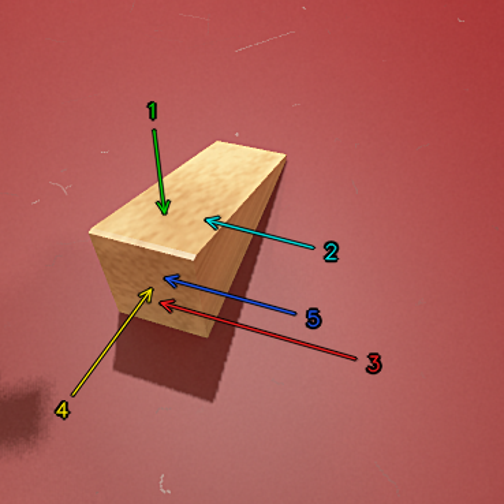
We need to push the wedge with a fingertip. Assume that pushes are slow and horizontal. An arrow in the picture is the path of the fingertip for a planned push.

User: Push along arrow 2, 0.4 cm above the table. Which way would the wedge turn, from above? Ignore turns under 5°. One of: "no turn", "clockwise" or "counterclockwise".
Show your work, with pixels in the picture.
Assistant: The push goes from [313, 247] to [206, 220].
In the picture, it goes mostly left.
The center of mass is at [196, 226]. Projected to the push's height, it's at [199, 243].
The push's line passes above the center of mass.
Pushing left, above the center of mass, turns it counterclockwise.
Answer: counterclockwise
